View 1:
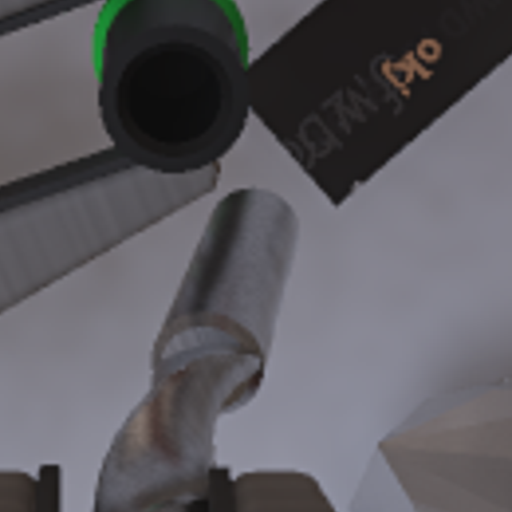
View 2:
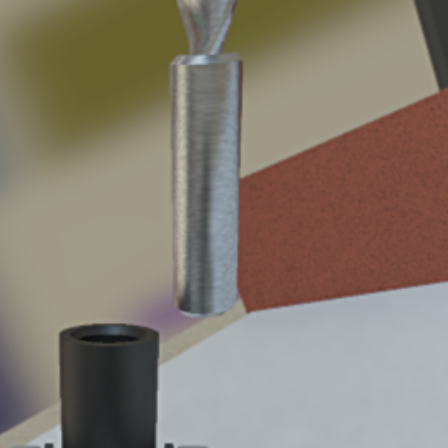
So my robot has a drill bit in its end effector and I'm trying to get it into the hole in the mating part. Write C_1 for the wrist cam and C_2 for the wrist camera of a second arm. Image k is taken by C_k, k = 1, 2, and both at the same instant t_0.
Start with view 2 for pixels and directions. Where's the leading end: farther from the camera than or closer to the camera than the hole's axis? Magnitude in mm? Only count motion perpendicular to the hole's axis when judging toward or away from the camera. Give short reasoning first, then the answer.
View 2: leading end at [204, 308], hole at [108, 333]
View 1: leading end at [254, 229], hole at [174, 100]
Let g be the gap along the axis, d the offset away from view 2's camera, and s the offset to the right in view 2
s ≈ 16.9 mm
In view 2 it looks 4.5 mm out along the axis: 0.97 g + 0.22 d - 0.02 s = 4.5
In view 1 it looks 8.4 mm across the axis (right is positive): 0.98 d + 0.21 s = 8.4
Solving: g = 3.9 mm, d = 5.0 mm
Final answer: farther, 5.0 mm
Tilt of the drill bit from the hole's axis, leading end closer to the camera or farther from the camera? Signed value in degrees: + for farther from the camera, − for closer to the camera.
10
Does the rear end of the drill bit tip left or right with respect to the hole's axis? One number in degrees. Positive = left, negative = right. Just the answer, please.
3
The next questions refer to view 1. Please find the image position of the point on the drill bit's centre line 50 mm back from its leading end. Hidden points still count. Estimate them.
[190, 412]
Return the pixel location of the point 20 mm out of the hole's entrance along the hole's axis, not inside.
[178, 148]
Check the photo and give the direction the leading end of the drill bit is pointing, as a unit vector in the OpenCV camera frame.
[0.16, -0.41, 0.90]
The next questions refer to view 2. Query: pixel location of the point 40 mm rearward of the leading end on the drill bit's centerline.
[206, 58]
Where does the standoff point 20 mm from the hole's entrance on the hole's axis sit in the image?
[108, 216]
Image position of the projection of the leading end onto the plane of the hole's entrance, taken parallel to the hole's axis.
[203, 329]
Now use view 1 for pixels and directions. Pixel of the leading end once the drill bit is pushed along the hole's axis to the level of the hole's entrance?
[252, 218]
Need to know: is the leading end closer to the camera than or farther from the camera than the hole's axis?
farther
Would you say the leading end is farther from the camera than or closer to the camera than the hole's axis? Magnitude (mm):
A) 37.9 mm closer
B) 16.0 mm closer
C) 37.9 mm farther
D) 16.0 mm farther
D
